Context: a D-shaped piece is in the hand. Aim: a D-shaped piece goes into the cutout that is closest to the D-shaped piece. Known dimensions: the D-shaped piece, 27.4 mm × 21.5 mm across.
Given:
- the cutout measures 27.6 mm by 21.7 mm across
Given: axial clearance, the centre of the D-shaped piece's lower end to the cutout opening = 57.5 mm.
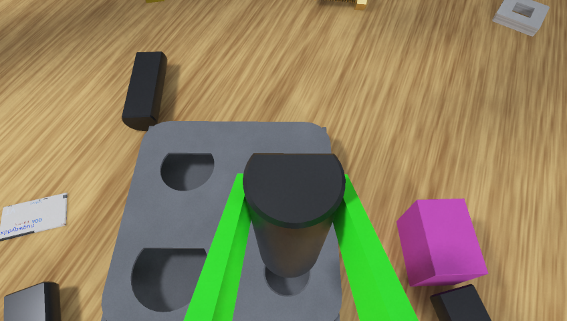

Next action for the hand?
It's lined up and straight, so slide it straight in.
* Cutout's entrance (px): (287, 270)
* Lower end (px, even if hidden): (289, 247)
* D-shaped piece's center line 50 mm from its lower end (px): (292, 208)
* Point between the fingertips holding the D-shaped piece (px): (291, 194)
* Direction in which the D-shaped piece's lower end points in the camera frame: [0.00, 0.48, 0.87]
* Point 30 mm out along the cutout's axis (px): (288, 260)
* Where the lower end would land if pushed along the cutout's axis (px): (287, 270)
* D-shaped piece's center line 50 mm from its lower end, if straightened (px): (292, 208)
